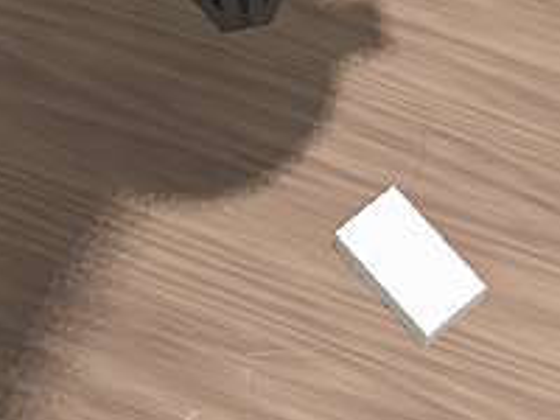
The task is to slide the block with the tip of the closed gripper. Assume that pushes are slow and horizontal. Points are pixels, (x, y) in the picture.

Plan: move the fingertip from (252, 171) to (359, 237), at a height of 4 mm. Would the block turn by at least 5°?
No
